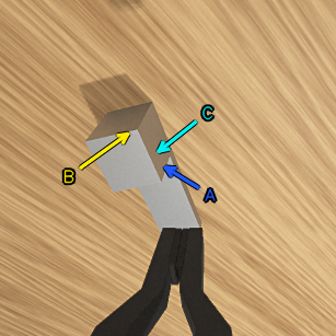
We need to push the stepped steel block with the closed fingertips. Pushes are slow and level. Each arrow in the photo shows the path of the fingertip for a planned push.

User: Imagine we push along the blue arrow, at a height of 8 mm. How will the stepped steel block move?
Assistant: It slides, and turns clockwise by about 15° (seen from above).
